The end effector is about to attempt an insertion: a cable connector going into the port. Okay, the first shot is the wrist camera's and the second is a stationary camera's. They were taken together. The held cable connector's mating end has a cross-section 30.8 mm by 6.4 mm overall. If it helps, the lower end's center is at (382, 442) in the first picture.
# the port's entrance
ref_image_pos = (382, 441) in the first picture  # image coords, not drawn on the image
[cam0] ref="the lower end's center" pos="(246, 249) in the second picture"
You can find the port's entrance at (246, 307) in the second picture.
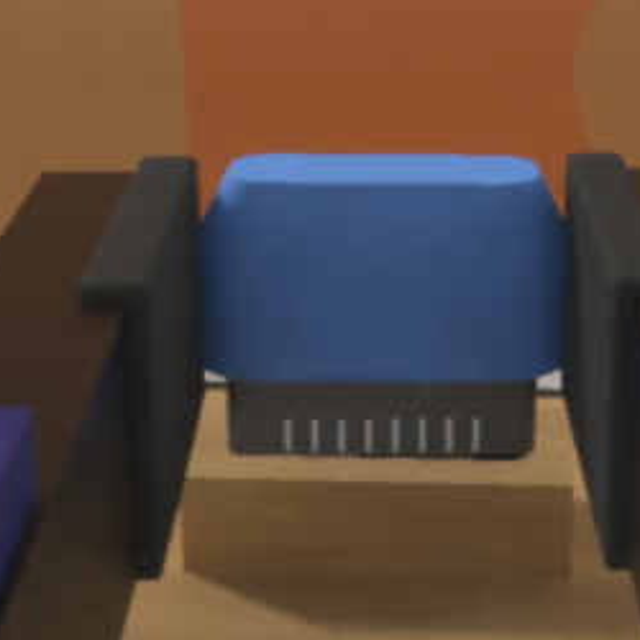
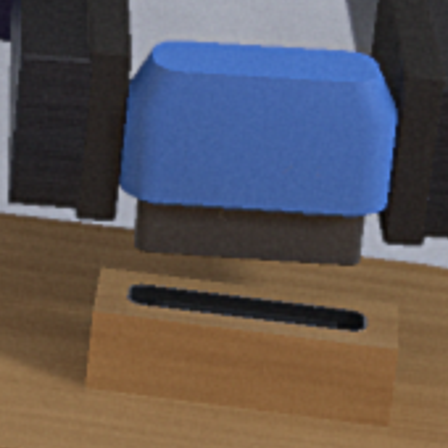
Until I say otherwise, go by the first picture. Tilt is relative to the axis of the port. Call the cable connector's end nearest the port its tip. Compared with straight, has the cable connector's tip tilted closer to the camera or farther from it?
Closer to the camera.
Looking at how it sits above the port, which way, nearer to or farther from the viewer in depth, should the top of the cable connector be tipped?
Toward the viewer
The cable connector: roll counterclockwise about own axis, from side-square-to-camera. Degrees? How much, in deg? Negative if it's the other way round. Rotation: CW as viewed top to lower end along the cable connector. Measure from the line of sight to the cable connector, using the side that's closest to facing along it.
0
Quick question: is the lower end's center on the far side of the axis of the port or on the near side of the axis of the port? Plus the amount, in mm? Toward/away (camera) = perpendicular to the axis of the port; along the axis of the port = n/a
9 mm to the near side
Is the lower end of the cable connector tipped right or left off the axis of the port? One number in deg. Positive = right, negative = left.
-1
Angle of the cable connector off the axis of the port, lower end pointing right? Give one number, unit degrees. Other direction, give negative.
-1
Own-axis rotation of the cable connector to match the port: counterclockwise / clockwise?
Clockwise
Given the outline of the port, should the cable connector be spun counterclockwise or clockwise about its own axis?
Clockwise
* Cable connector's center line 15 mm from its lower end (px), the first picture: (383, 302)
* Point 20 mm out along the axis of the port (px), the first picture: (379, 270)
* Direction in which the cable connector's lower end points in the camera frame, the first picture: [-0.03, 0.97, 0.24]
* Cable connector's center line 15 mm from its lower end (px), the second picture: (255, 152)
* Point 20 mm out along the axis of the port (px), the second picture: (262, 171)
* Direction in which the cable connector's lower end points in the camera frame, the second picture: [-0.01, 0.91, 0.41]
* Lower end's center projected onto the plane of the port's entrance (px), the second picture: (242, 282)
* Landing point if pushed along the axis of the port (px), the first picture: (382, 486)
